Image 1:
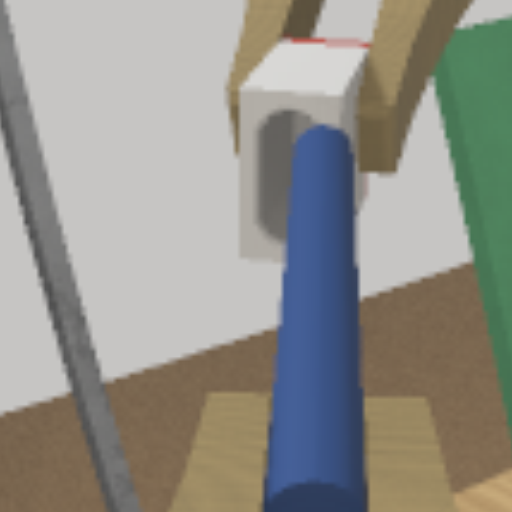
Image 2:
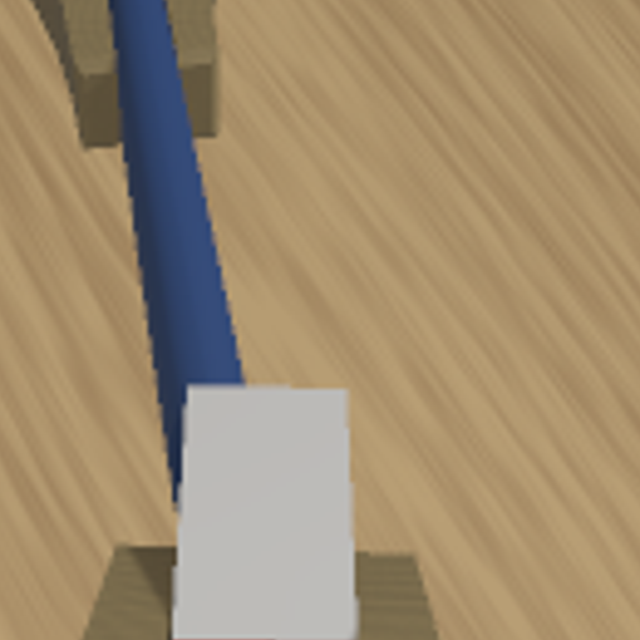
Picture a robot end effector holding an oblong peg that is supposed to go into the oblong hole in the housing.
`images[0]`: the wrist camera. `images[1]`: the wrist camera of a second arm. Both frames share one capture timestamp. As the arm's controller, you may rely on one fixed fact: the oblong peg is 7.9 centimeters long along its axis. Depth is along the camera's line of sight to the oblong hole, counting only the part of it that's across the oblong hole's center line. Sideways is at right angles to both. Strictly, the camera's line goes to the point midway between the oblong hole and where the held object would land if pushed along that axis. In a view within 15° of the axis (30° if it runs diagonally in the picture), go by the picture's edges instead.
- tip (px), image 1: (322, 192)
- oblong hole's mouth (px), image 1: (288, 180)
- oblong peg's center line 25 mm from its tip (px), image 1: (320, 274)
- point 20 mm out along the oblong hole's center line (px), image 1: (255, 238)
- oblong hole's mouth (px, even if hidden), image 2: (263, 471)
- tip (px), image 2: (212, 467)
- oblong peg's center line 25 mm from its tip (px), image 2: (181, 292)
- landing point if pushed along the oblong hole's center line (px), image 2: (212, 475)
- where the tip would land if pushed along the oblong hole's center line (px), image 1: (323, 189)
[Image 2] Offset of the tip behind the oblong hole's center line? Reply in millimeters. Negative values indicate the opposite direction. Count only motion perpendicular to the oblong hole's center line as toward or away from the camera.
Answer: 1.0
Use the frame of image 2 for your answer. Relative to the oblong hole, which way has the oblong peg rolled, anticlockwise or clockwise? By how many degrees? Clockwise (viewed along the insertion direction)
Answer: 0.1° anticlockwise
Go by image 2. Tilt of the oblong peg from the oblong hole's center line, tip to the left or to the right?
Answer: right
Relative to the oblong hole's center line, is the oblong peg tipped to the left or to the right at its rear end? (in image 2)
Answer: left
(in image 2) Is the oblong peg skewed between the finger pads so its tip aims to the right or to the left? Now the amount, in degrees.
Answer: 0.0°
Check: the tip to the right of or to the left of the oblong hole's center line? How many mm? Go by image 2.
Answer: 5.0 mm left
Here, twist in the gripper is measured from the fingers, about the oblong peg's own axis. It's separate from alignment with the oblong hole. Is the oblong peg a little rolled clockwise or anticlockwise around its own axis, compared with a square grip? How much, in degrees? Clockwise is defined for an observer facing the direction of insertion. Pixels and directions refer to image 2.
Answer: 0.0°
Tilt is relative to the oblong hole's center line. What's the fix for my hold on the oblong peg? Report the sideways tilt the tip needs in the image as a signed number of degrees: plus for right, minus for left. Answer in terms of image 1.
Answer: 9.6°
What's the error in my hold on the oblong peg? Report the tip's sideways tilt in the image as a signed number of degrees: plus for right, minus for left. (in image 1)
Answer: -9.6°
